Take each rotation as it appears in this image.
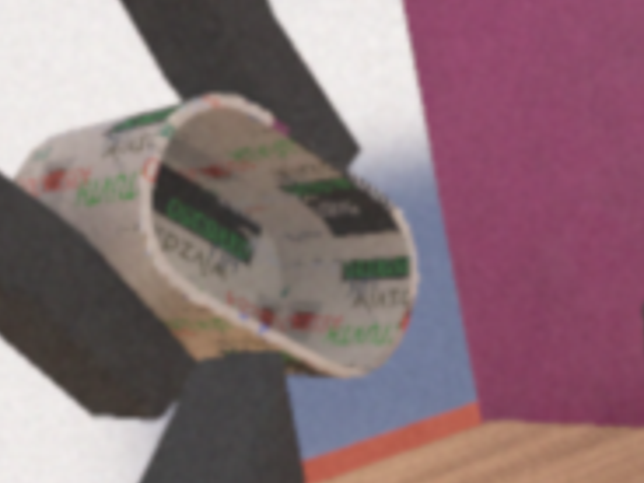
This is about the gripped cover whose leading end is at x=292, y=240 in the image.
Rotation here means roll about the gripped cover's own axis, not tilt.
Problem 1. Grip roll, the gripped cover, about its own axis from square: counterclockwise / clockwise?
Counterclockwise
